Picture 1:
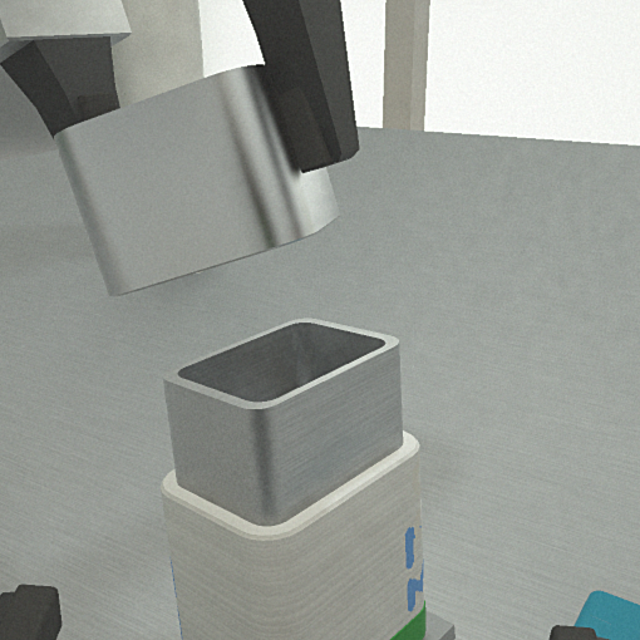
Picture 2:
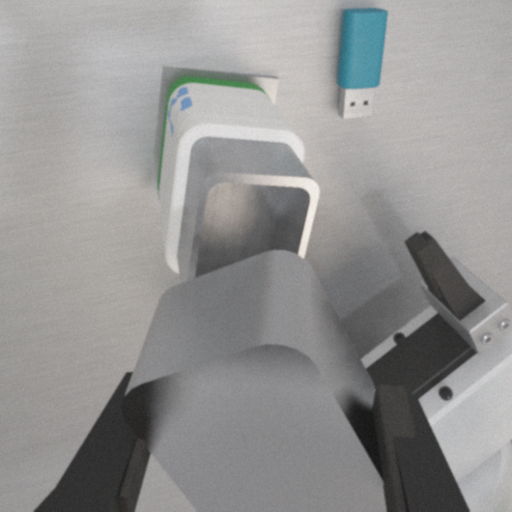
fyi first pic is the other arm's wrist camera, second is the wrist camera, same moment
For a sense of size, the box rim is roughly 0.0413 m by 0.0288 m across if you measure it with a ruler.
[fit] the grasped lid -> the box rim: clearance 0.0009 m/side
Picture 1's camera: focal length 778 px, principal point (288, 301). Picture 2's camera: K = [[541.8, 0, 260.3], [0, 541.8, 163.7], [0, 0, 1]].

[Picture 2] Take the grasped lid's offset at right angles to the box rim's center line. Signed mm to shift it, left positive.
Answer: -3.2 mm

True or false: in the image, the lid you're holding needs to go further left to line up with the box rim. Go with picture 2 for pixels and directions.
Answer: False

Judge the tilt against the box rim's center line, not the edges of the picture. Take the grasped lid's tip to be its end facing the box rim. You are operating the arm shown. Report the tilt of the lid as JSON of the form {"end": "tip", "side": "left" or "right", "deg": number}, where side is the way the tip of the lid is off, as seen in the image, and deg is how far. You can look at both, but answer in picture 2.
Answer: {"end": "tip", "side": "right", "deg": 15.5}

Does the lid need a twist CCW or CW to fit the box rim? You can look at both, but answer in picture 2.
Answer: It needs a 36.0° twist CW.

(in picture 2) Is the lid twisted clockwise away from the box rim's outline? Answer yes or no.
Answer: No

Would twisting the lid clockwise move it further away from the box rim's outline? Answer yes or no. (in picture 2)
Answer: No

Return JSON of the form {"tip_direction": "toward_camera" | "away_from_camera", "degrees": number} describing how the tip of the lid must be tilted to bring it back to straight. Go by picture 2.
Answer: {"tip_direction": "toward_camera", "degrees": 4.2}

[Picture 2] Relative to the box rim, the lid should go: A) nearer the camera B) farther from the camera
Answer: A

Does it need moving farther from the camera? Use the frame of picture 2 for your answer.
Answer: No.

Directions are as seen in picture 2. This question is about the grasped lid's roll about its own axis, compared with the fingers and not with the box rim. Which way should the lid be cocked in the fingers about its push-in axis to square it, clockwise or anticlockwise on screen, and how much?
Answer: clockwise, 28.1°
